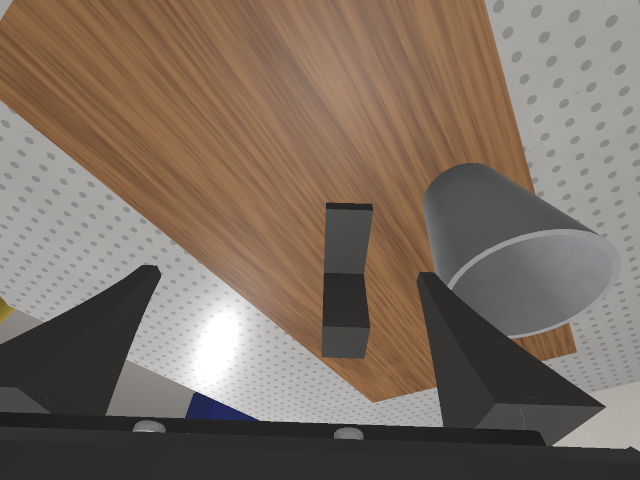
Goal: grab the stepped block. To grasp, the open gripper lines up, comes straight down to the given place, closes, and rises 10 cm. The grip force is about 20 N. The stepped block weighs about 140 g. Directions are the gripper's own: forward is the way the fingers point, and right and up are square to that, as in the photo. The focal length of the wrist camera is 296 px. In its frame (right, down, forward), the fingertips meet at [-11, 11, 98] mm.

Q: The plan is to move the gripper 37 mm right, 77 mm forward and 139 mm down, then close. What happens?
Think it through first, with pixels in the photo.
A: Open fingertips: [301, 326] and [405, 329]
Their height above the table: 68 mm
Way in: clear.
The fingers overlap it by 3 mm from their tips.
Width at the pads: 38 mm
Once gripped, the pads press on it head-on.
Weight: about 140 g
Center of mass: [343, 297], 6 mm horizontally from the middle of where it's gripped
The pads can hold that.
Answer: It's held firmly, and lifts cleanly.

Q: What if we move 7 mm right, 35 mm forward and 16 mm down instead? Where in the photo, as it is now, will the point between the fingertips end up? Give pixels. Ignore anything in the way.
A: [313, 243]

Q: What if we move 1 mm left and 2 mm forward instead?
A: [284, 268]

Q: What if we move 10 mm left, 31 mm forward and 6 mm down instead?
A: [272, 231]

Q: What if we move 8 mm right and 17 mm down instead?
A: [313, 307]

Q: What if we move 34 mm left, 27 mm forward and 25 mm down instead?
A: [223, 268]

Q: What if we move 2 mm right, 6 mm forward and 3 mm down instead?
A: [296, 268]

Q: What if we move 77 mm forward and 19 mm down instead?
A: [304, 202]

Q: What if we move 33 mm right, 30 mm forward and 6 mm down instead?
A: [375, 234]
